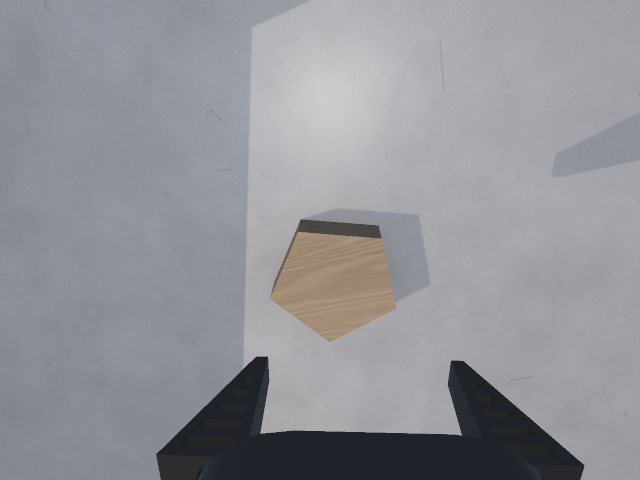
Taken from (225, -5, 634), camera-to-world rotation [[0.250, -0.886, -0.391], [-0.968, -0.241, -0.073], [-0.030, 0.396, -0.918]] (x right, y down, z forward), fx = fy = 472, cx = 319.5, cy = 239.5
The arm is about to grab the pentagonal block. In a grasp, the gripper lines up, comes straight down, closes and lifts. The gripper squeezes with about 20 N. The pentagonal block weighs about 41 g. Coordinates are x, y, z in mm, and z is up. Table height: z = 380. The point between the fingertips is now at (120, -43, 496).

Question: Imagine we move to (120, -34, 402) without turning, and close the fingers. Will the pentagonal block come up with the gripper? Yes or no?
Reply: No

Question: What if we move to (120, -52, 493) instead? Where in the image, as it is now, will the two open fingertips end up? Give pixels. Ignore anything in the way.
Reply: (293, 367) and (470, 371)

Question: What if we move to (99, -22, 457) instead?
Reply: (225, 338) and (369, 341)

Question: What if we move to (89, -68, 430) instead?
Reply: (320, 344) and (445, 346)

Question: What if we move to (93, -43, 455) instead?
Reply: (268, 356) and (408, 358)
